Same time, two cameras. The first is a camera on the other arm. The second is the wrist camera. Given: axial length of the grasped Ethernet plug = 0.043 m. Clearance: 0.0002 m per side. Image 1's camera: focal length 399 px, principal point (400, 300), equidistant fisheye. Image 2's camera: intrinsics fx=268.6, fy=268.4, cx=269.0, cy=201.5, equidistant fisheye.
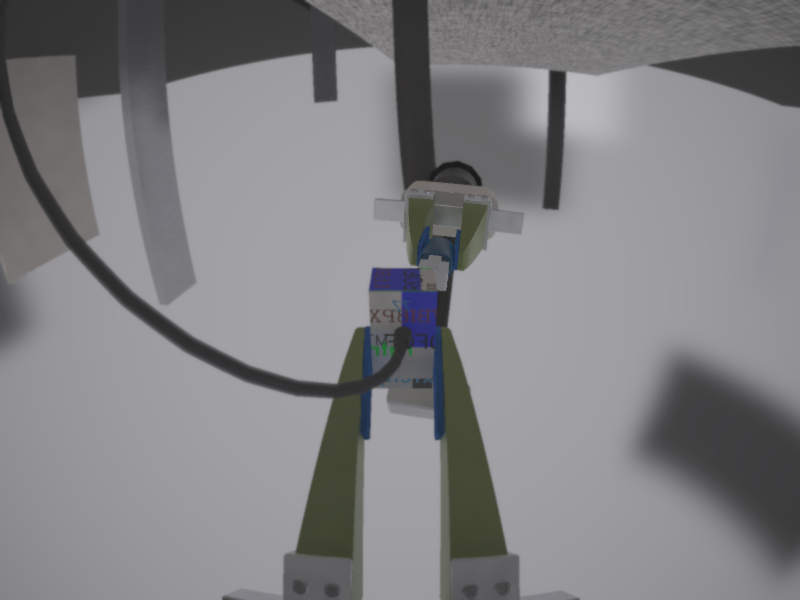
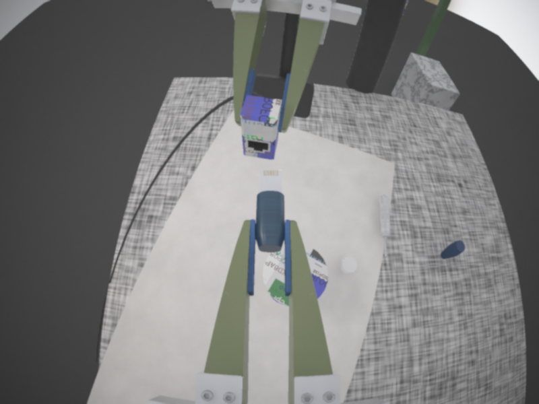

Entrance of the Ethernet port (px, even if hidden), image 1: (403, 305)
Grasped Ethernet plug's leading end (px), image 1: (431, 281)
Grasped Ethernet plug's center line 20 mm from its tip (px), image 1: (435, 263)
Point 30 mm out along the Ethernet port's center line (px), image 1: (403, 267)
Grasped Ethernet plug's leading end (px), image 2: (270, 173)
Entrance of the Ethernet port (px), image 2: (258, 145)
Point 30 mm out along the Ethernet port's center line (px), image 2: (246, 190)
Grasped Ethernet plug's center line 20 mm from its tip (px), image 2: (270, 205)
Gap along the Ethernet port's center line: 17.1 mm
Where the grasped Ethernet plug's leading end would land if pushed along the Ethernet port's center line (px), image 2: (275, 148)
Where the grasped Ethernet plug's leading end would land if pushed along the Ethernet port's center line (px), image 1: (434, 304)

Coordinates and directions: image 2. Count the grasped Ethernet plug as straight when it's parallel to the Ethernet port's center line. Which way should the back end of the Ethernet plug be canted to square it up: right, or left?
It should be canted left.

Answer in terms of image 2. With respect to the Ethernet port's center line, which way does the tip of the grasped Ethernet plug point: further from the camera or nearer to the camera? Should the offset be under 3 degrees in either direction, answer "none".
Further

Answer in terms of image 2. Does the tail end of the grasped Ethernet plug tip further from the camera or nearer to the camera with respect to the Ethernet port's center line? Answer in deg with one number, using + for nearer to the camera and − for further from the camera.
6
